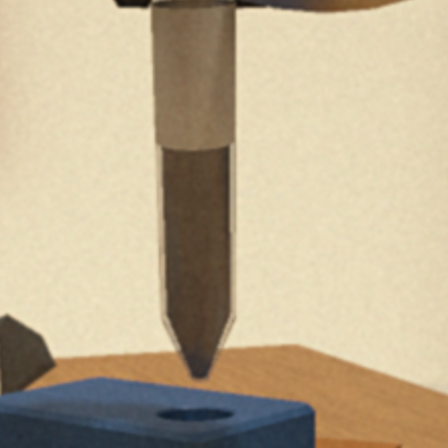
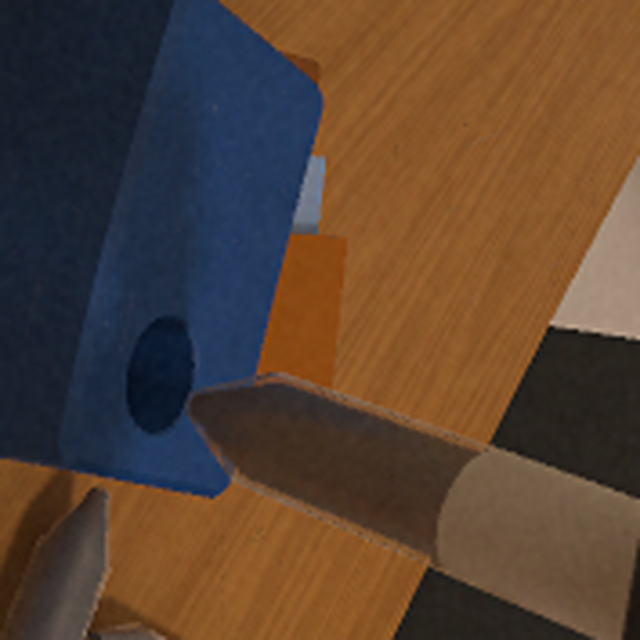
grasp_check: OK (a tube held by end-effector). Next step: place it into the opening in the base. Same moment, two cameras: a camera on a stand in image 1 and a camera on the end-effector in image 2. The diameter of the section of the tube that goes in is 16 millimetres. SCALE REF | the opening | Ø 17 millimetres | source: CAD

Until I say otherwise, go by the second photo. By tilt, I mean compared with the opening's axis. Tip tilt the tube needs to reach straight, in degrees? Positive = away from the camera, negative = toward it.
-13°

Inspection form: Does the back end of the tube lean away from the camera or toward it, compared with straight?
The back end leans 13° toward the camera.

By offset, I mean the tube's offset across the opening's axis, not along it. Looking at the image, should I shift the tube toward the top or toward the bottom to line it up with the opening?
Shift it toward the top of the image.

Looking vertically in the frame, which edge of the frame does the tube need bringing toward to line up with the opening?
The top edge

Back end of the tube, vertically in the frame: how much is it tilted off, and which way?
8°, down

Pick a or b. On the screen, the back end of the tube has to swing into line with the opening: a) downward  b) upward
b

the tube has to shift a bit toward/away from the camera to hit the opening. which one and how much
away, 3 mm
